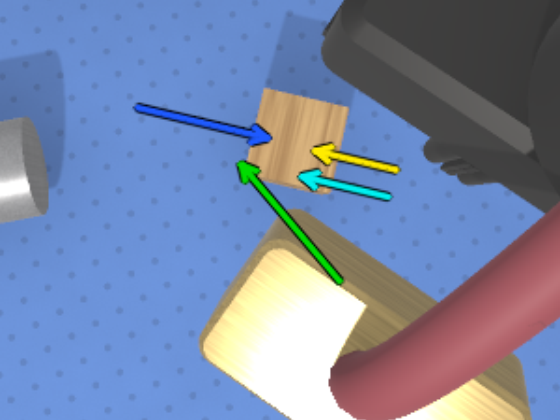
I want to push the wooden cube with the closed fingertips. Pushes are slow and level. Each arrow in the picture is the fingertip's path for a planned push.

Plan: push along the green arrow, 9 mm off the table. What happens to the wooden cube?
It slides, and turns clockwise by about 20° (seen from above).
